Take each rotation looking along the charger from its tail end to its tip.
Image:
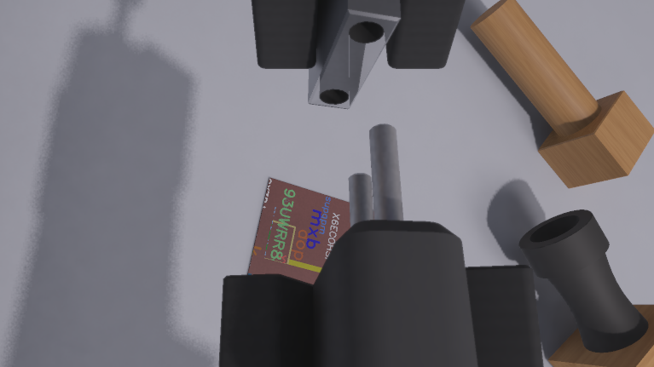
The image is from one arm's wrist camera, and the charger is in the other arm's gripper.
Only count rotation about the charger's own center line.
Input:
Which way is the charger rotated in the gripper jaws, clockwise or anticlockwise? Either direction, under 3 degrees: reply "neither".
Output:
Clockwise
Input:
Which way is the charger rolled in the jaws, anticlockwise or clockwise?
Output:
Clockwise
